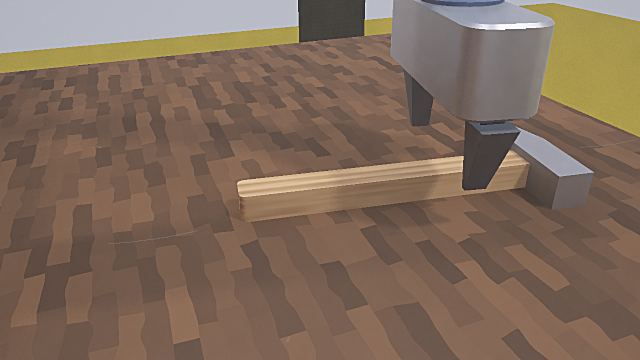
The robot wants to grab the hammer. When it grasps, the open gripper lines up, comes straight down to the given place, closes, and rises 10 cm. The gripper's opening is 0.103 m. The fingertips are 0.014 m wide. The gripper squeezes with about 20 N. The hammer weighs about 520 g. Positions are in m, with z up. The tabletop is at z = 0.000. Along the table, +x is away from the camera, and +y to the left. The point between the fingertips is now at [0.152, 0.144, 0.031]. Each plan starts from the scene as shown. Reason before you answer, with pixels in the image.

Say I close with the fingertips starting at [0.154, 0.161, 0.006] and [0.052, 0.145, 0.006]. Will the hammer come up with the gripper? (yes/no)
Open fingertips: [416, 182] and [472, 266]
Their height above the table: 0.006 m
Way in: a finger hits the hammer at [425, 165].
Answer: no

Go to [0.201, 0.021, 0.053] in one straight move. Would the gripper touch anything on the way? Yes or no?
Path of the gripper's tip: [443, 153] to [587, 99]
Height above the table: 0.031 m to 0.053 m
Nothing is in the way.
Answer: No
